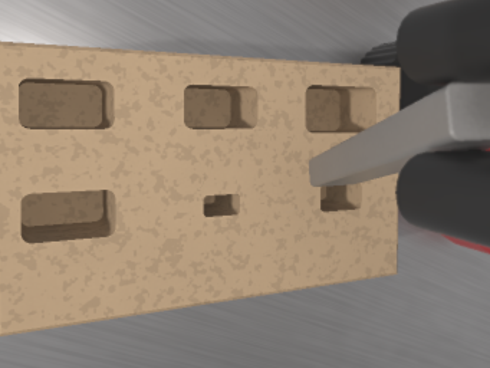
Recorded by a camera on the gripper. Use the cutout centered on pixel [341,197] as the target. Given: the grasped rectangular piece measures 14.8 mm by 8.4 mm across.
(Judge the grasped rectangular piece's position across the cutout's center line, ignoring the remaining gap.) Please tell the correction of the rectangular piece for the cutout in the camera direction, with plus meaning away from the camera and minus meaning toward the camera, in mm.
+10.6 mm
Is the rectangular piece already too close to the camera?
Yes
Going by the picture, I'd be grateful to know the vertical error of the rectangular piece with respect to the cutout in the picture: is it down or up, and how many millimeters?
Up, 7.1 mm
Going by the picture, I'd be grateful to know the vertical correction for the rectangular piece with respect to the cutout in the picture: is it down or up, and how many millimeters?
Down, 7.1 mm
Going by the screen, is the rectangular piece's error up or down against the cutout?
The error is up on the screen.
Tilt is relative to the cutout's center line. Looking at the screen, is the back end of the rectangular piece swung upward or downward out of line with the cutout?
upward
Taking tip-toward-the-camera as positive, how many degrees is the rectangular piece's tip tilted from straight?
-15 degrees
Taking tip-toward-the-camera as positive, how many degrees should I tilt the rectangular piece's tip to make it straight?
15 degrees
